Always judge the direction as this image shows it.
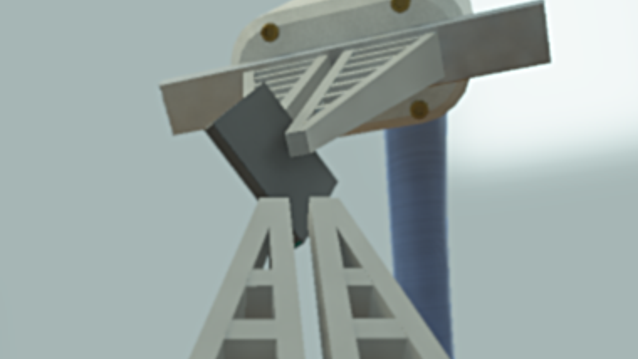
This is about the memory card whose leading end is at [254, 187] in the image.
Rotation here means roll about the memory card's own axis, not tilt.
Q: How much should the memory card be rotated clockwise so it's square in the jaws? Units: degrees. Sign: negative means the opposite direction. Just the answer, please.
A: 24
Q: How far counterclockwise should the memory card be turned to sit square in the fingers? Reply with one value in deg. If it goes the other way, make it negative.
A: -24
